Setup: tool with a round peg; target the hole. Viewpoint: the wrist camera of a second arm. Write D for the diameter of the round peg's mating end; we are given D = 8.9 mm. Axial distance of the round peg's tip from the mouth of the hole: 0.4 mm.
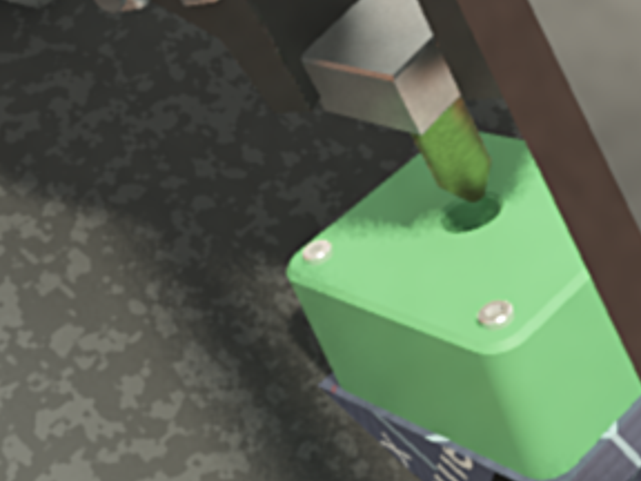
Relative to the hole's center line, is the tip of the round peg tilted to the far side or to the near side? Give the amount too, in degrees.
6° to the far side
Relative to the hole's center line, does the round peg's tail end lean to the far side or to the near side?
Near side
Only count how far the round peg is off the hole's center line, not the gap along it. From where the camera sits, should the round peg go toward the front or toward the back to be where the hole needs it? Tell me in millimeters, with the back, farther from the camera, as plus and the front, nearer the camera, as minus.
-3.3 mm
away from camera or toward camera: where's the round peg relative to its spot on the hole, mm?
away from camera, 3.3 mm
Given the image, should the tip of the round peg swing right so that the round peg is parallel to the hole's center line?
No
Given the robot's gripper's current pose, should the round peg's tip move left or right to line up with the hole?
Left
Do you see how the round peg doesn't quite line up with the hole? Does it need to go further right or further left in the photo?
It needs to go further left.
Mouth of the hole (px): (470, 211)
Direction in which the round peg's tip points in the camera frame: [0.41, 0.71, 0.57]
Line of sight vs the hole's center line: 59°
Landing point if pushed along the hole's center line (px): (476, 197)
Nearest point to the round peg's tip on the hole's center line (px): (469, 210)
